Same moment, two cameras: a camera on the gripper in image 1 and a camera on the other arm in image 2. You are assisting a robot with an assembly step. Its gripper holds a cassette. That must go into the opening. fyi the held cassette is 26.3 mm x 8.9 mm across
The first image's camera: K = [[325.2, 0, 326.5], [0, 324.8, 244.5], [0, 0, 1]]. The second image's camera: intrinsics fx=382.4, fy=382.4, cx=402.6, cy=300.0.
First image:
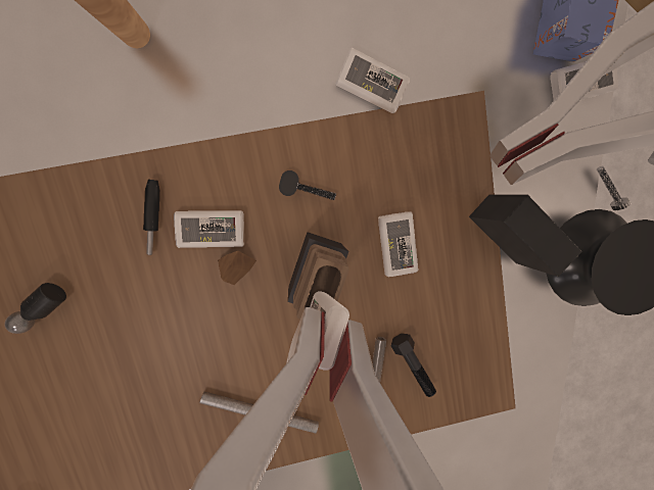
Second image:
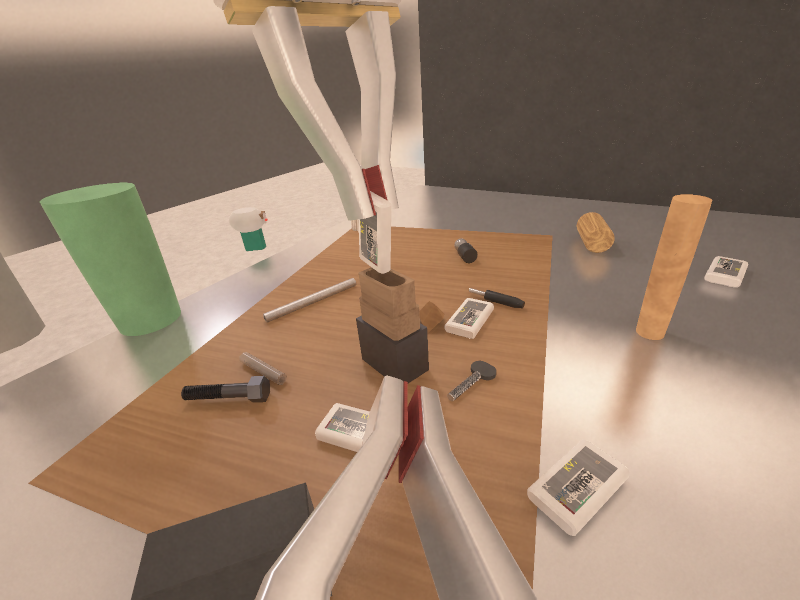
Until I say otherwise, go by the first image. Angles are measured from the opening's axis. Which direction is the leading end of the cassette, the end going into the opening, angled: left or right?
left
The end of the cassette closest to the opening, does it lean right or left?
It leans left.
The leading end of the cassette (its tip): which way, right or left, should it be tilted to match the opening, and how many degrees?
Right, 6°
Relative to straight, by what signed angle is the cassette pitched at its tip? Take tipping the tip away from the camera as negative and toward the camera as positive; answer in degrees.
-9°
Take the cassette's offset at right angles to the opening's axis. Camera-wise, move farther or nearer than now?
Nearer
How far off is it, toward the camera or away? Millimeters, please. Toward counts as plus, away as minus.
-9.7 mm
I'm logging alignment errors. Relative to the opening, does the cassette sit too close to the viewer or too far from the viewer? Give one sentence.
It sits too far from the viewer.
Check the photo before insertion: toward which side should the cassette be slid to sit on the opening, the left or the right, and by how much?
The right, 6.6 mm
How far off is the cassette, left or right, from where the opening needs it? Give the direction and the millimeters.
6.6 mm left
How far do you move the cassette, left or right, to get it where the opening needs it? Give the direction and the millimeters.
6.6 mm right
